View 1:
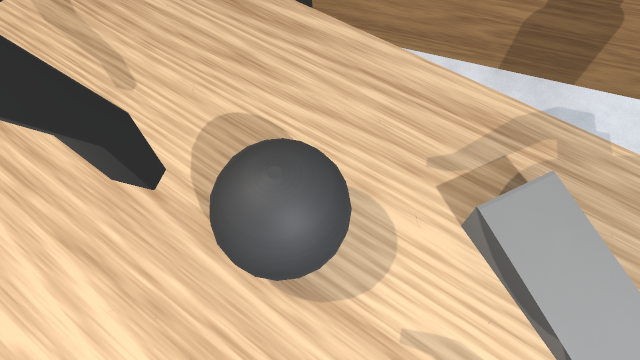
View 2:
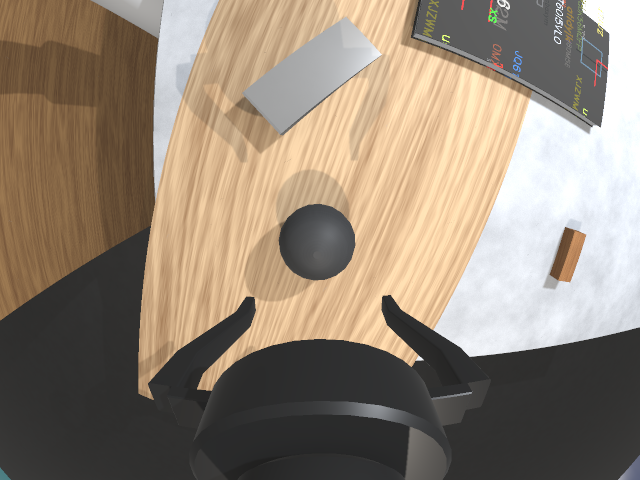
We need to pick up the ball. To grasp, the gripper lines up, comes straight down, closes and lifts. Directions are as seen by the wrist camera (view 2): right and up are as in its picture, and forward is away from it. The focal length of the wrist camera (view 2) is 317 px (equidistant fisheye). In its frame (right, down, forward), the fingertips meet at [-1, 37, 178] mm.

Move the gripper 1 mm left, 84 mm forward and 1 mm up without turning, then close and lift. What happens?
It slips out as the fingers close.

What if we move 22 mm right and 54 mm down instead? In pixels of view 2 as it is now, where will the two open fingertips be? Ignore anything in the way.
[294, 389] and [412, 383]

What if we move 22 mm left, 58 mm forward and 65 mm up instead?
[242, 202] and [338, 201]
